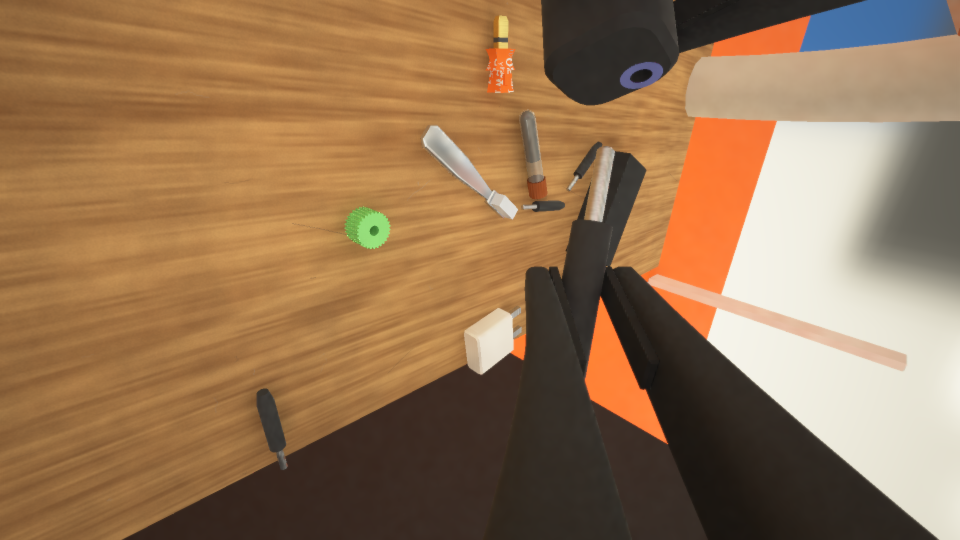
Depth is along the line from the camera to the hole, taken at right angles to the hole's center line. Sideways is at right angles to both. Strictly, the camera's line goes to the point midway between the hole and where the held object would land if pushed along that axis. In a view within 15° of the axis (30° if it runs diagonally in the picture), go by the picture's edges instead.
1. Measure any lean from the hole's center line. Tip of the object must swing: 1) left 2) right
1
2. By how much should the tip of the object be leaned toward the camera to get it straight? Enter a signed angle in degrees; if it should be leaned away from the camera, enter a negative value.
-2.3°
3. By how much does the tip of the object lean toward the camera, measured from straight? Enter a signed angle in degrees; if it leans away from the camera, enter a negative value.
2.3°
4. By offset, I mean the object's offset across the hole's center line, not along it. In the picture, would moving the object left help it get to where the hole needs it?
No
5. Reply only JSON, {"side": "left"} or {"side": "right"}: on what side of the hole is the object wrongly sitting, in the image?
{"side": "left"}
